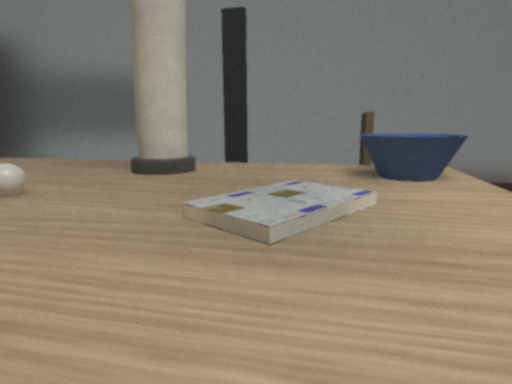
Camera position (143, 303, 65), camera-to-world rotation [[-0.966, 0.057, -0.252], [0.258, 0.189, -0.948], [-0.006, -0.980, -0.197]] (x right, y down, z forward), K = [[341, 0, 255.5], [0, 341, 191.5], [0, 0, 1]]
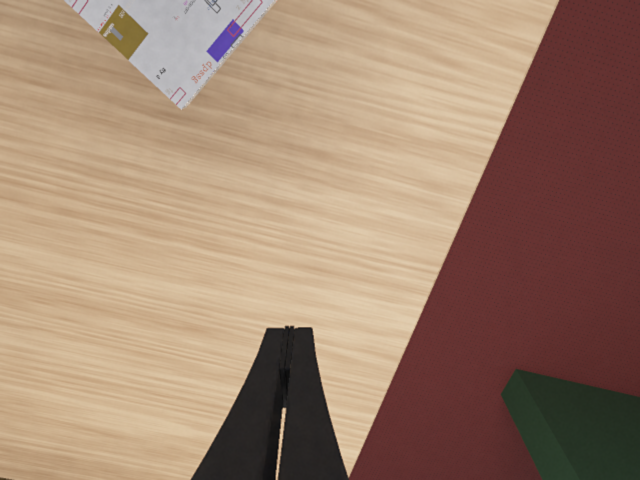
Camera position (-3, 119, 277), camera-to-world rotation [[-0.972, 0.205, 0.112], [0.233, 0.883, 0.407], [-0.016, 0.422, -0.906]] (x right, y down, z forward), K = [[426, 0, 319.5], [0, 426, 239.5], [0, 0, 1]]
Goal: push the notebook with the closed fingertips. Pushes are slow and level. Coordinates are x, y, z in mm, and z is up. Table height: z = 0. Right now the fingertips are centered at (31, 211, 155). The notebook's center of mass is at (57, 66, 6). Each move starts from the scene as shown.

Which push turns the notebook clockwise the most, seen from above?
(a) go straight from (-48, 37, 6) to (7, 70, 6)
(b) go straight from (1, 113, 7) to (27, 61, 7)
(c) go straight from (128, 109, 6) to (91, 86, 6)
(a)

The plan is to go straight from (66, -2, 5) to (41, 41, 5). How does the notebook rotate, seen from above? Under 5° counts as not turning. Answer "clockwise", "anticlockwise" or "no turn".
clockwise
